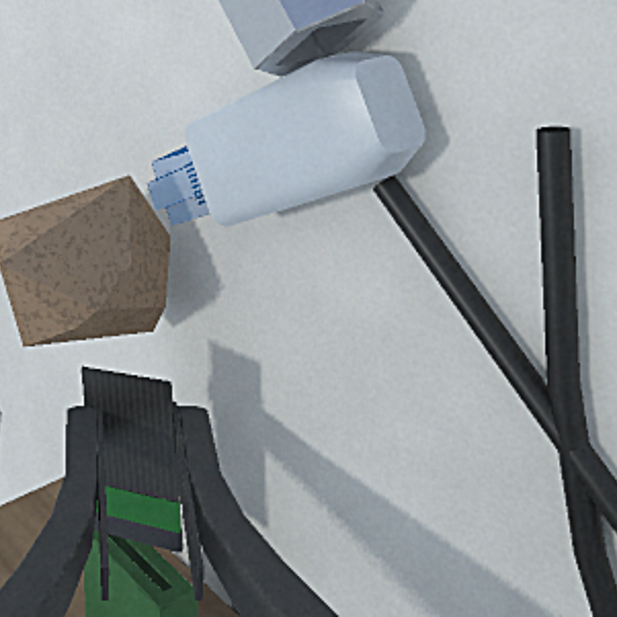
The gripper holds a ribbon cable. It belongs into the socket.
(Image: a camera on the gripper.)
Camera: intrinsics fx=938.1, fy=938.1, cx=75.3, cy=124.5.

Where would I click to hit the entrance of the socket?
[137, 557]
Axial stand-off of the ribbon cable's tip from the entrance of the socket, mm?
3.9 mm
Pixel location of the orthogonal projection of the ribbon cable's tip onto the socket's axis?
[137, 539]
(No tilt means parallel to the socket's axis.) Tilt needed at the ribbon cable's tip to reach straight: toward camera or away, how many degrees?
Away, 3.6°
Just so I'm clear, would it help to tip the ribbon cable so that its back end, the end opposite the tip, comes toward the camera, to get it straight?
Yes
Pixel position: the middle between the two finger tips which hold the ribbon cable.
[136, 415]
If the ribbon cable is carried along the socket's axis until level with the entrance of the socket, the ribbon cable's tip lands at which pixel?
[138, 557]
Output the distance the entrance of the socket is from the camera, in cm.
18.7 cm
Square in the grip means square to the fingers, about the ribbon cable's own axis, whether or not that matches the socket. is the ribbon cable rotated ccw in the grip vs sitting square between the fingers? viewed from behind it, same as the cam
no
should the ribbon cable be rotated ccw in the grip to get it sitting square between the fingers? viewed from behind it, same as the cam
yes
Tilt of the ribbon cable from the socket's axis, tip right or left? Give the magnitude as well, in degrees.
right, 3.1°
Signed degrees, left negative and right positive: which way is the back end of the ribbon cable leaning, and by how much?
-3.1°
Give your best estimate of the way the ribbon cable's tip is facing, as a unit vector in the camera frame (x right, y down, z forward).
[0.08, 0.97, 0.23]
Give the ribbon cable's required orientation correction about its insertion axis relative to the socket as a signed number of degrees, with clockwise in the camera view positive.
30.0°
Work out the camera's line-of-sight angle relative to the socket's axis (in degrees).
47.9°
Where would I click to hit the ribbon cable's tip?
[138, 539]
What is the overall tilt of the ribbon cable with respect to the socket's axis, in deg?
4.8°
